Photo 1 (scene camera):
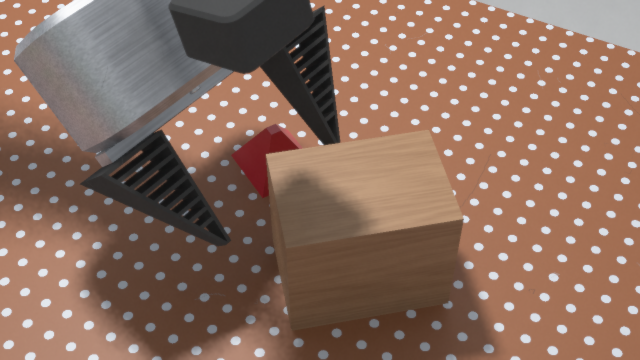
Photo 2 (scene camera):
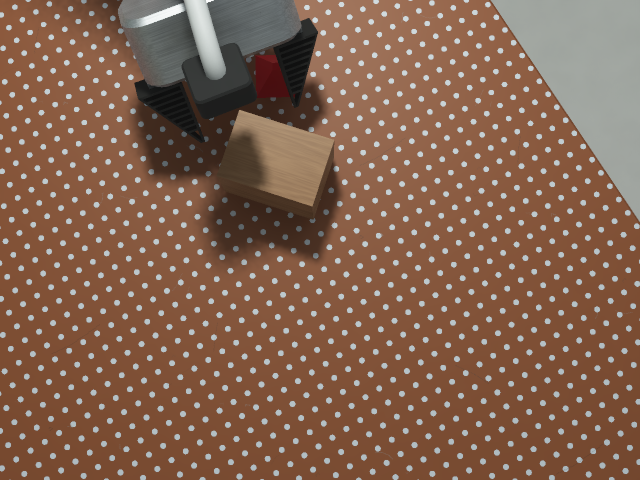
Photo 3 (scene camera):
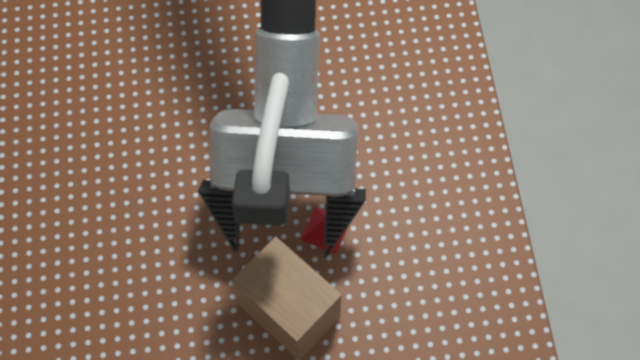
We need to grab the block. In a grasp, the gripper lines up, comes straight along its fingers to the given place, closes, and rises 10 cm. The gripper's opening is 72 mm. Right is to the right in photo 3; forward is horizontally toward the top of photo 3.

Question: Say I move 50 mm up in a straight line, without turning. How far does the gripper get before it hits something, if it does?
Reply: All the way
